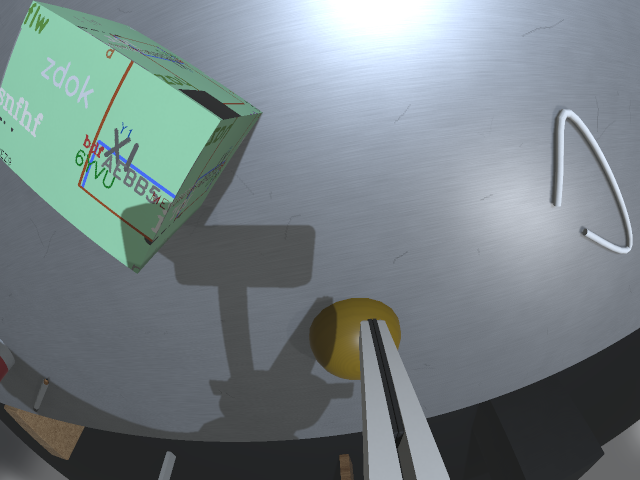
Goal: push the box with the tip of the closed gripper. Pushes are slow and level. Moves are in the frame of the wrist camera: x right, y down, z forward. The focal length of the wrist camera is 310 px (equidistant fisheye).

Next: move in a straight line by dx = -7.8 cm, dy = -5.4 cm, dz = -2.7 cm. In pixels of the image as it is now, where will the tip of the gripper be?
(113, 156)

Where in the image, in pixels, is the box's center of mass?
(122, 118)

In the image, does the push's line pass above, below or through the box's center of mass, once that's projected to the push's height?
Through it

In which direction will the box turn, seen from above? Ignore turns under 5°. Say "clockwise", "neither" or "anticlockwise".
neither

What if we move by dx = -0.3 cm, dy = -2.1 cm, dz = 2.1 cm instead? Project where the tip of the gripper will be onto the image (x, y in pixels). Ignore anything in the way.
(356, 262)

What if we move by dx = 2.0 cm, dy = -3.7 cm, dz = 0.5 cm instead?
(423, 219)

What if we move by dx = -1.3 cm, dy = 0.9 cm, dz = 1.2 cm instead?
(331, 341)

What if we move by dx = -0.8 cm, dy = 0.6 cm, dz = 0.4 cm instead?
(344, 341)
